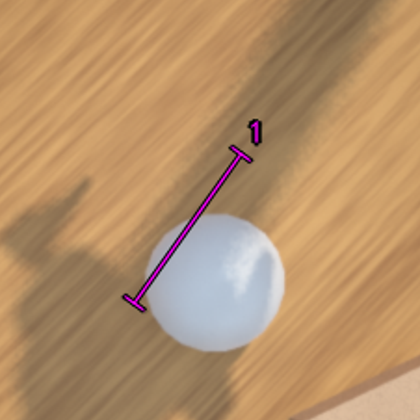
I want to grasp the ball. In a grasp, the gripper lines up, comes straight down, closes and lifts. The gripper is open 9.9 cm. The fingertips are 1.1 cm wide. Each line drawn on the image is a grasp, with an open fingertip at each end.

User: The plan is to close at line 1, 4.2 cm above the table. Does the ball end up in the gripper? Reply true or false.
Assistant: false
